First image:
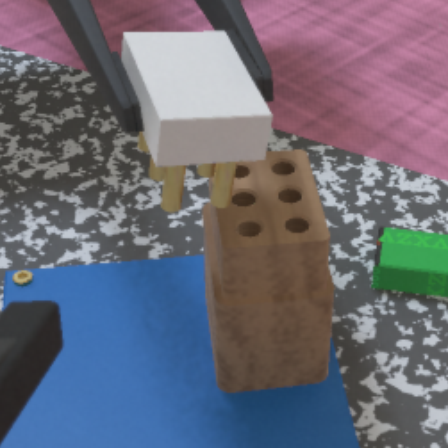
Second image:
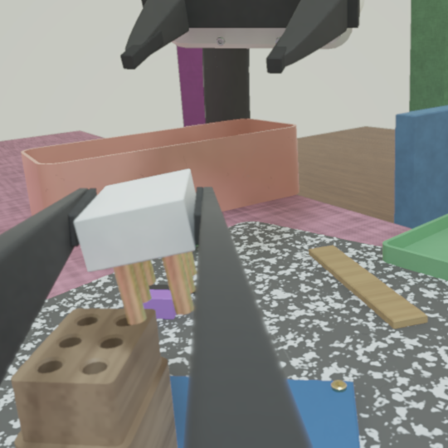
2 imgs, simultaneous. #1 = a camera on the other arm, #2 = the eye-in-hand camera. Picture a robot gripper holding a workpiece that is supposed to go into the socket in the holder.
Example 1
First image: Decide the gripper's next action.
Tilt the workpiece's top 8 degrees left, pivoting on its bottom. Roll it 10 degrees clockwise, as seen from its top. Shift the workpiece 21 mm right and 6 mm to the far side. Then guide it straight in.
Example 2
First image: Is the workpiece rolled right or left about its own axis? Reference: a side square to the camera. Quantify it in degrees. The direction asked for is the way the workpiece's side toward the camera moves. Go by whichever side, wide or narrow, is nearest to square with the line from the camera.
right, 19 degrees
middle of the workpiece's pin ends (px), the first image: (183, 173)
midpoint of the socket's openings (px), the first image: (266, 195)
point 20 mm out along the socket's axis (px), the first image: (267, 132)
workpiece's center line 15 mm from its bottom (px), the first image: (189, 122)
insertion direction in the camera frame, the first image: [-0.08, 0.78, 0.62]
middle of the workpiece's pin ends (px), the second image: (165, 295)
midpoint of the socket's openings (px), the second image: (90, 340)
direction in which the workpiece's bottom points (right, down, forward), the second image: [0.20, 0.95, 0.23]
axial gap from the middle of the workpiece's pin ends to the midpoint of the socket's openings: 12 mm
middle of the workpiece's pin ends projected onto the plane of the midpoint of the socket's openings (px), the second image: (169, 335)
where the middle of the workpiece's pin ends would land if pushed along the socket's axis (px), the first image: (184, 210)
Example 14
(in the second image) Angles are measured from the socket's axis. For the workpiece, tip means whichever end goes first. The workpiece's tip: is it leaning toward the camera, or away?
toward
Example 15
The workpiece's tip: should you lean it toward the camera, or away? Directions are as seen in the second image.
away
